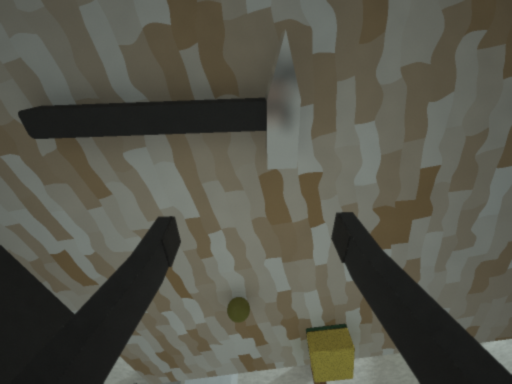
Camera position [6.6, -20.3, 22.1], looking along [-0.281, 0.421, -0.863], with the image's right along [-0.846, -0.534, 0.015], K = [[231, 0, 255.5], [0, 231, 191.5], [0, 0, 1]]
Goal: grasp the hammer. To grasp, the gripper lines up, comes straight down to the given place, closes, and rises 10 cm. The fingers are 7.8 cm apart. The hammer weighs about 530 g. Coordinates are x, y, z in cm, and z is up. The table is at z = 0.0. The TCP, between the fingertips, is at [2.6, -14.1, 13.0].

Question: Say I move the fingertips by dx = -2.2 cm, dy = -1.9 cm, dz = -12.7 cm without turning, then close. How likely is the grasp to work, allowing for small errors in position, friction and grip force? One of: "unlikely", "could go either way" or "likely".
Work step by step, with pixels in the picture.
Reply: Open fingertips: [243, 141] and [323, 139]
Their height above the table: 0.3 cm
Way in: clear.
The fingers overlap it by 2.4 cm from their tips.
Width at the pads: 2.7 cm
Once gripped, the pads press on it head-on.
Weight: about 530 g
Center of mass: [266, 118], 2.7 cm horizontally from the middle of where it's gripped
The pads can hold that.
Answer: likely

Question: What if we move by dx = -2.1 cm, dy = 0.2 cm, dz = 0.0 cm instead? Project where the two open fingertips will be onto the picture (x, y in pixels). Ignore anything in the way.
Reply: [213, 247] and [359, 244]

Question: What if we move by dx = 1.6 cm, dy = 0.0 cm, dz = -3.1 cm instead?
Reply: [168, 185] and [297, 182]

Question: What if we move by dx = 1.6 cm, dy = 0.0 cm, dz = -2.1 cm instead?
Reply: [161, 193] and [300, 190]

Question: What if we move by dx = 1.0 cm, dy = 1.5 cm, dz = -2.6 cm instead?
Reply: [163, 212] and [291, 209]

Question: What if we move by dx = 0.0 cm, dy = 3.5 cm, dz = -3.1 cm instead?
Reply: [170, 233] and [284, 230]

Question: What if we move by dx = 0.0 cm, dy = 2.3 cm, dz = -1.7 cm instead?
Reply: [171, 236] and [299, 233]

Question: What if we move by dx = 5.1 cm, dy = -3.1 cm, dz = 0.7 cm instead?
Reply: [72, 124] and [290, 119]

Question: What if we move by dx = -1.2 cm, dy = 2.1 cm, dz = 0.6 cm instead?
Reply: [181, 272] and [327, 268]
